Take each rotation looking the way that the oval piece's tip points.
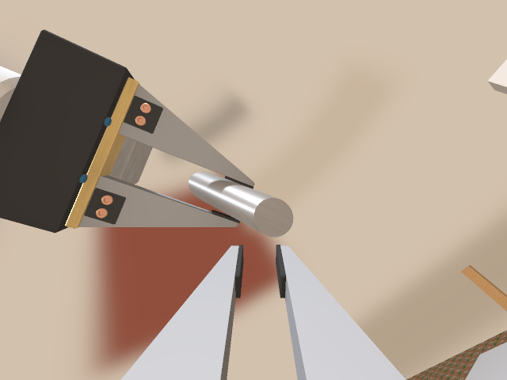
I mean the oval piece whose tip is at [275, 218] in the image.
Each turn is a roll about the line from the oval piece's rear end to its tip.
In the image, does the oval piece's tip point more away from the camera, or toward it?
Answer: Toward

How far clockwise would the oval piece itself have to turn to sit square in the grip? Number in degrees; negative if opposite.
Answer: 5.4
